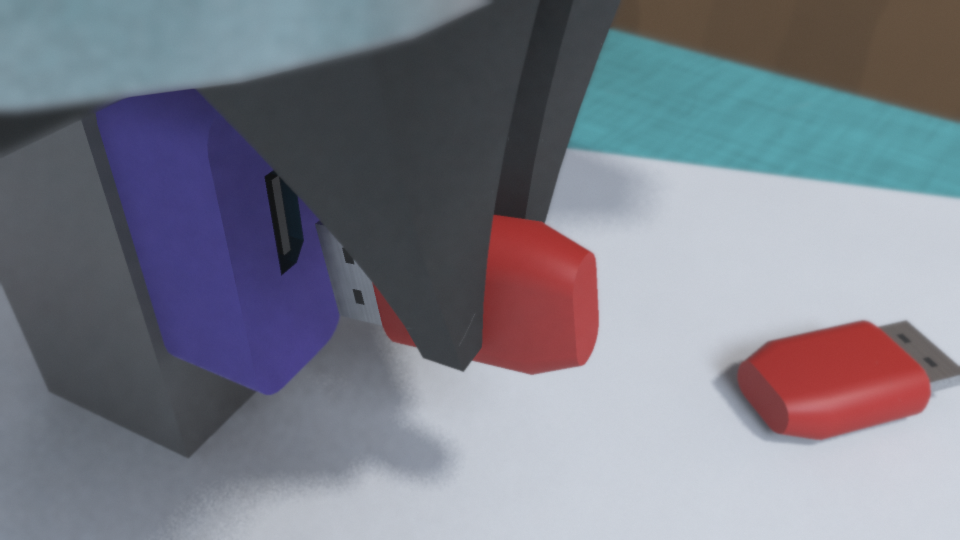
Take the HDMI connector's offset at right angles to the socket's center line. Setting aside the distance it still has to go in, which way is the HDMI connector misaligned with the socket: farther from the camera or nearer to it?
Farther
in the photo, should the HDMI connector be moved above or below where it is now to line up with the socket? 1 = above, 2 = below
1
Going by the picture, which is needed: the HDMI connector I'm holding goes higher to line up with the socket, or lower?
higher
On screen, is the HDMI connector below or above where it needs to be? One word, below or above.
below
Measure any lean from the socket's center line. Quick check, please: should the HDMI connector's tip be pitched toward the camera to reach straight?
Yes
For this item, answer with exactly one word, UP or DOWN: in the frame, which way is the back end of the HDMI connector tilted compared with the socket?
UP
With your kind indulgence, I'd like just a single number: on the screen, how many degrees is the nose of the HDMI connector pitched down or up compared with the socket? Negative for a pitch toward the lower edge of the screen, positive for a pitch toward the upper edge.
-6°
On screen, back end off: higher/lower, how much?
Higher, 6°
